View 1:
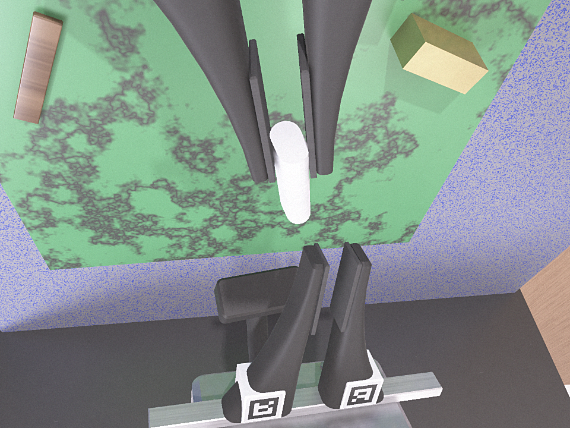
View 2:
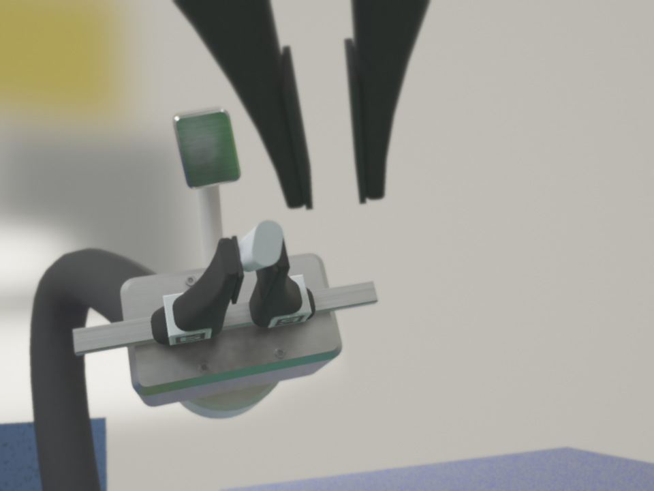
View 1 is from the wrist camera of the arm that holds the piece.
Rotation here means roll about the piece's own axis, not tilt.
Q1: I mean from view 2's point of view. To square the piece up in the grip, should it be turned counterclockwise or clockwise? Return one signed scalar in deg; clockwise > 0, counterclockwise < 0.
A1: -18

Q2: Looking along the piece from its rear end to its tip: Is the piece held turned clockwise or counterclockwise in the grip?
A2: counterclockwise

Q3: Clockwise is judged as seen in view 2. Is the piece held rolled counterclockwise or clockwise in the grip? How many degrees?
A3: 18 degrees clockwise

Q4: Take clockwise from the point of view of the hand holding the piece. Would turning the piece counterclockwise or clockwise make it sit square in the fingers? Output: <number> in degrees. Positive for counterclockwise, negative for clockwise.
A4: -18
